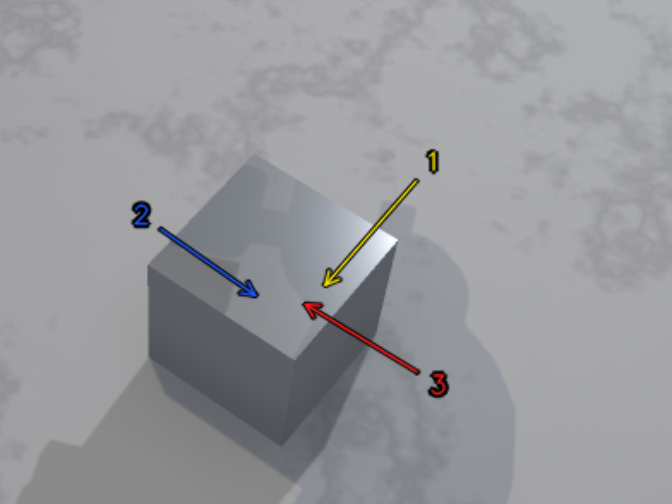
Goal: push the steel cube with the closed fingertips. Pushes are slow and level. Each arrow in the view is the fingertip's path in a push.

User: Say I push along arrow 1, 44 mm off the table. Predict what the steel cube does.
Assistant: It slides, and turns clockwise by about 35° (seen from above).
